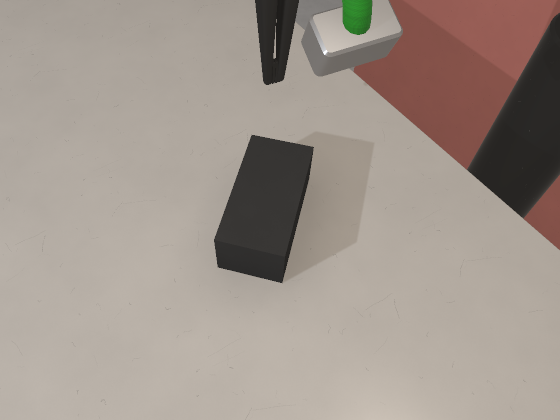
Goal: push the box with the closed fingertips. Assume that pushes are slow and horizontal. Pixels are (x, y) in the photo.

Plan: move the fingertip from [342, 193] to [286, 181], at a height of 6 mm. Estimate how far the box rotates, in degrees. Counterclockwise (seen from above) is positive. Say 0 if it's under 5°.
22

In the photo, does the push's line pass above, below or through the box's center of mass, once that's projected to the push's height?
Above it

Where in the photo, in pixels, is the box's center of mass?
[266, 206]

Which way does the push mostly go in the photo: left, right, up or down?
left
